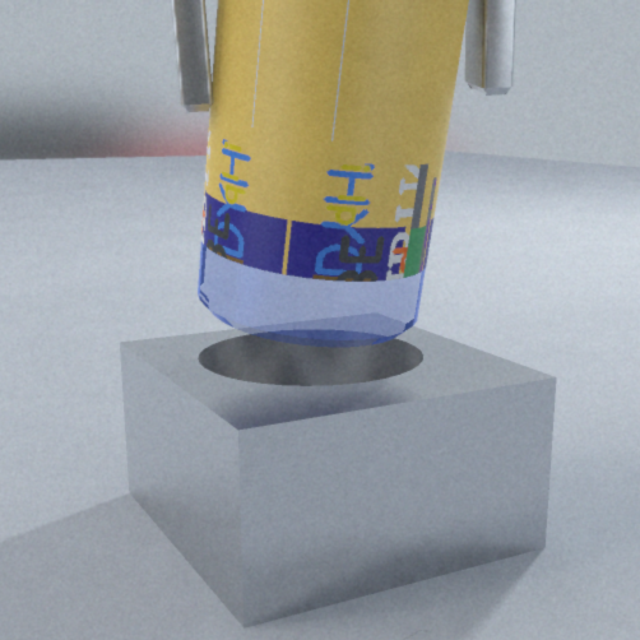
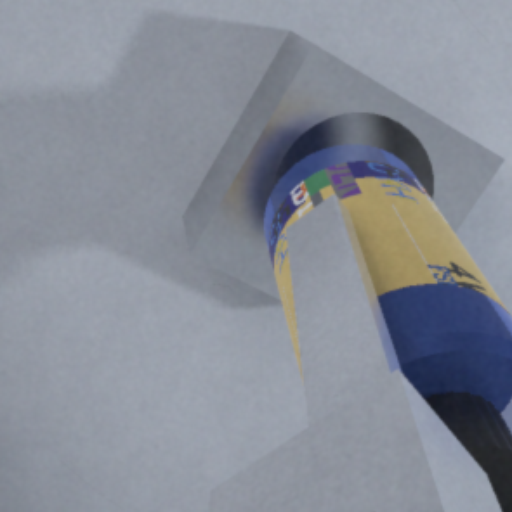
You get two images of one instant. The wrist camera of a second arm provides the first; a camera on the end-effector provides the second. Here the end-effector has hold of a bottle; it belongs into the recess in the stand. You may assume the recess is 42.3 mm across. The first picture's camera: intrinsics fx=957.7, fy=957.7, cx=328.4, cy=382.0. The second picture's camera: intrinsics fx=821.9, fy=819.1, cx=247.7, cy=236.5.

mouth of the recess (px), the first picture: (311, 354)
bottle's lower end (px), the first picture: (307, 312)
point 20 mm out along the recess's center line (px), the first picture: (310, 248)
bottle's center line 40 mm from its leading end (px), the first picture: (334, 81)
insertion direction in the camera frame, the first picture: [0.00, 0.96, 0.28]
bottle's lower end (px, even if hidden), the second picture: (342, 215)
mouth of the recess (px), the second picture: (354, 194)
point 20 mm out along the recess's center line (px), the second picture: (375, 218)
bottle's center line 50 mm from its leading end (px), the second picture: (396, 334)
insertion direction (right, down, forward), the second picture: [-0.13, -0.34, 0.93]
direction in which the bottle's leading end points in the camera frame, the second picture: [-0.11, -0.48, 0.87]
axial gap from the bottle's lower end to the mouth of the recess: 9.3 mm
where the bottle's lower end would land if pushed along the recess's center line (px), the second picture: (334, 204)
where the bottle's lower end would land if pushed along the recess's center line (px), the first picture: (307, 362)

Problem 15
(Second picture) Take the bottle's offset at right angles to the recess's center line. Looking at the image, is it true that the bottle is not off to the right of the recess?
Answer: Yes

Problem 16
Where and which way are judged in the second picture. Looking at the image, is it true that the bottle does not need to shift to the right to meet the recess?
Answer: No

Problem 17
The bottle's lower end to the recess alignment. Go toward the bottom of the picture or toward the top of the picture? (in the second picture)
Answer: up

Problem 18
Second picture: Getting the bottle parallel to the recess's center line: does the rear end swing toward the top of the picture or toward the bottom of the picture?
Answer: up

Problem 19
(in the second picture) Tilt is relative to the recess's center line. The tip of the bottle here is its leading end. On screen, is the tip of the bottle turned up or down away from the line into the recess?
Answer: up
